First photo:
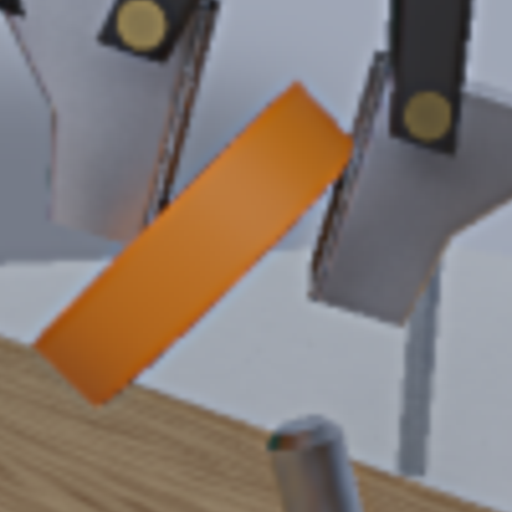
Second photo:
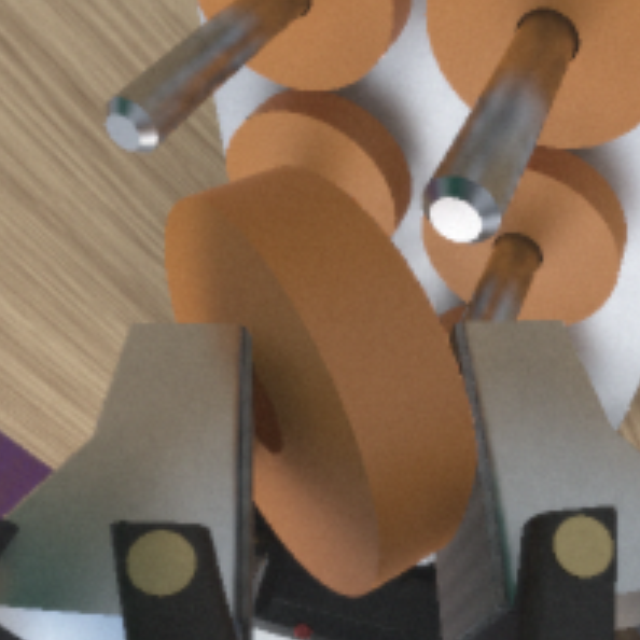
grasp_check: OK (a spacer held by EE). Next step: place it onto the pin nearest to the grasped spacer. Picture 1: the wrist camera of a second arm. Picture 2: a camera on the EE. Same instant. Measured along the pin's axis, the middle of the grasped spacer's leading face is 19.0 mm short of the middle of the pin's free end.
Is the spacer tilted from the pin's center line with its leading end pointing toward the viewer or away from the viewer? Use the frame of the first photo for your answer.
Toward

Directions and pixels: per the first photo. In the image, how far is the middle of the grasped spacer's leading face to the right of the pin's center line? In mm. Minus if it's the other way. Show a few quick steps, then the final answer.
Leading end at (226, 277), pin at (301, 423)
Gap along the axis ≈ 19.0 mm
Pushed straight on, it lands at (268, 443)
Its miss has a component of 36.3 px to the left
Scale that way ≈ 8.92 px/mm
Offset = 36.3 / 8.92 = 4.1 mm
Final answer: -4.1

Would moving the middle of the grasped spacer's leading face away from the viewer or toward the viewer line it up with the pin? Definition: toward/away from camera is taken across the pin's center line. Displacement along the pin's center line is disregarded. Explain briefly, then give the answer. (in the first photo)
The first photo: leading end at (226, 277), pin at (301, 423)
The second photo: leading end at (342, 364), pin at (455, 219)
Let g be the gap along the axis, d the offset away from the first photo's camera, and s the offset to the right in the first photo
s ≈ -4.1 mm
In the first photo it looks 17.0 mm out along the axis: 0.96 g + 0.27 d = 17.0
In the second photo it looks 17.1 mm out along the axis: 0.69 g - 0.7 d - 0.18 s = 17.1
Solving: g = 19.0 mm, d = -4.6 mm
Final answer: Away

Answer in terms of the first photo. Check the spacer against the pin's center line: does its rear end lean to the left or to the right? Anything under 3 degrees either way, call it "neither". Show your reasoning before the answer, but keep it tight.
Leading end at (226, 277)
10 mm back along its center line: (159, 208)
If it were straight, that would be at (203, 184)
The difference has a component of 48.6 px to the left
At about 9.54 px/mm, that's 48.6 / 9.54 = 5.1 mm
Its rear end leans asin(5.1 / 10) = 31° that way, so its leading end points to the right
Final answer: Left
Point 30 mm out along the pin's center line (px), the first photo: (237, 161)
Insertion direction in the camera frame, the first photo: [0.22, 0.92, 0.33]
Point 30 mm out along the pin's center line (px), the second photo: (328, 446)
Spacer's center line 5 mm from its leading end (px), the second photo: (297, 384)
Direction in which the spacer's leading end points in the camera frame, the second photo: [0.87, -0.34, 0.35]
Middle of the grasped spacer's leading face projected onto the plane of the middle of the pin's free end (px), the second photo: (416, 239)

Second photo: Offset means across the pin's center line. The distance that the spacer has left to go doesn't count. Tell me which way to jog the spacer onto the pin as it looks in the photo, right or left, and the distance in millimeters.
Right, 2.6 millimeters

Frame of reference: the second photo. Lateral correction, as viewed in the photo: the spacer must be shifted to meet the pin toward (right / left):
Right
